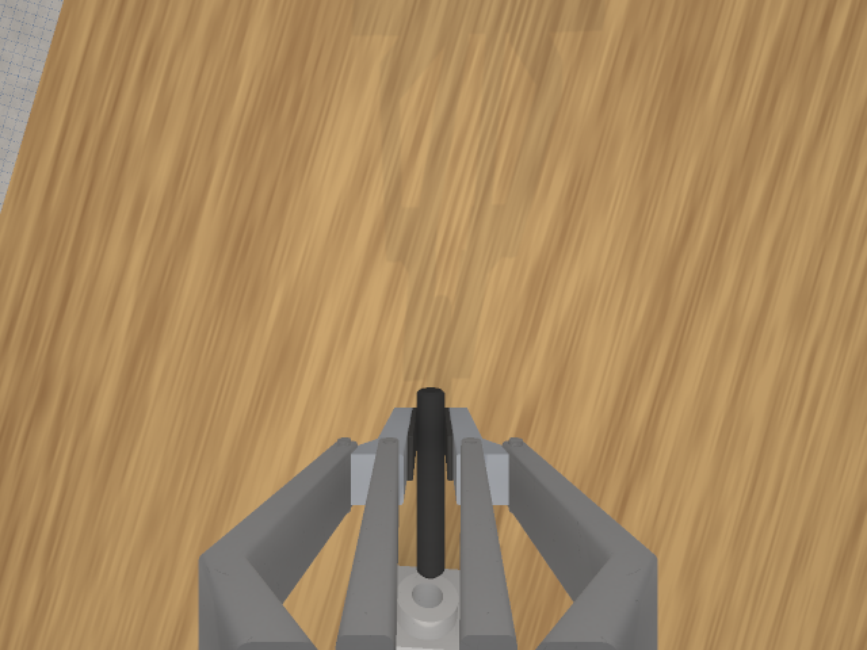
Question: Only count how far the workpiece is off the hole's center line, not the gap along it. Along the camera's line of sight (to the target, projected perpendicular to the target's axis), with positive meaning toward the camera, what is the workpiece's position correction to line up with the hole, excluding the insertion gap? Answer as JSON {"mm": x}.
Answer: {"mm": 1.7}
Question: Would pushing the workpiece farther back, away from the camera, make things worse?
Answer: Yes
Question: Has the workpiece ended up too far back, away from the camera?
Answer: Yes
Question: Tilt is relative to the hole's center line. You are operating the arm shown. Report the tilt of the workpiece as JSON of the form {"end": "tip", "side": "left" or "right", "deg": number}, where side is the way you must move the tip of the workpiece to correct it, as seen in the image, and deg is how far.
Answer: {"end": "tip", "side": "left", "deg": 5}
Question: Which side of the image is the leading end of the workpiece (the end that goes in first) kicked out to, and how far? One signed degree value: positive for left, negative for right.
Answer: -5°
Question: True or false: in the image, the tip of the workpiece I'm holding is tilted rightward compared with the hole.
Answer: True
